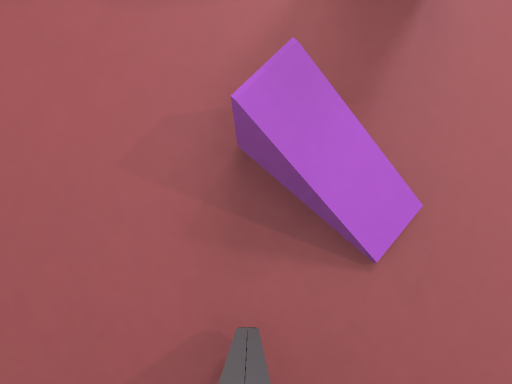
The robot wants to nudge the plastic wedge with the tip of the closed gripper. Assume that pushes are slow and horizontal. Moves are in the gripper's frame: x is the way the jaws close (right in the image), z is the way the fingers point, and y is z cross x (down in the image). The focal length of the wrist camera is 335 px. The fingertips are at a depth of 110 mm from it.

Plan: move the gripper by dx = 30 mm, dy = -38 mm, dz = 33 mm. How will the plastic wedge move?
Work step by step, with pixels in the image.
The push goes from (247, 335) to (331, 190).
In the image, it goes mostly up.
The center of mass is at (311, 147). Projected to the push's height, it's at (309, 153).
The push's line passes right of the center of mass.
Pushing up, right of the center of mass, turns it counterclockwise.
Answer: It slides, and turns counterclockwise by about 20° (seen from above).
